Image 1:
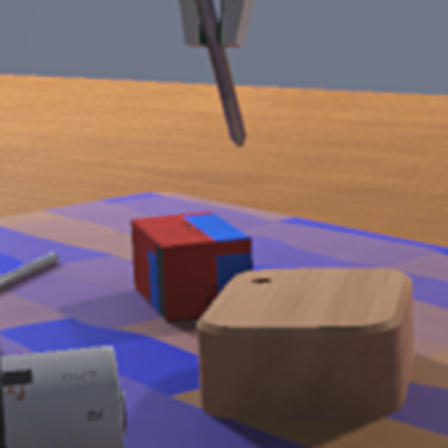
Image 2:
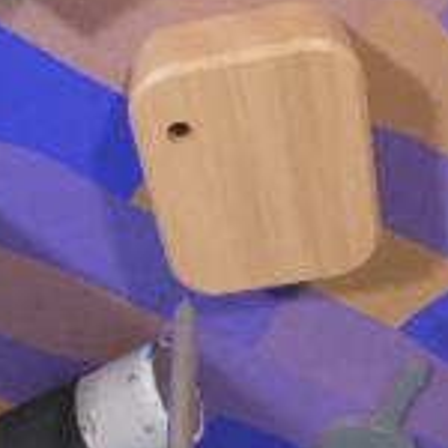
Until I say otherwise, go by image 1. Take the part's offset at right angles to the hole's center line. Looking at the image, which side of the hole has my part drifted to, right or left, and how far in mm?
Left, 4 mm
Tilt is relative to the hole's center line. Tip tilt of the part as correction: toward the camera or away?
As correction, the tip should be tilted 19° toward the camera.
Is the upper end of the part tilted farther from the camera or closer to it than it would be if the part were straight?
closer
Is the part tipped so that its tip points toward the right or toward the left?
Its tip points toward the right.
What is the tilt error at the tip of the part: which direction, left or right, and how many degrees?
Right, 10°
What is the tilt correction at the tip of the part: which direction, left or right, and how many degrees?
Left, 10°
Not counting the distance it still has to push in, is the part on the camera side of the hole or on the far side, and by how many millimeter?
On the camera side, 11 mm.
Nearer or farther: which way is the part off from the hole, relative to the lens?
Nearer
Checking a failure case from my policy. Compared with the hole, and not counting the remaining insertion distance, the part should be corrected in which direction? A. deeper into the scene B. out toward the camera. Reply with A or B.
A
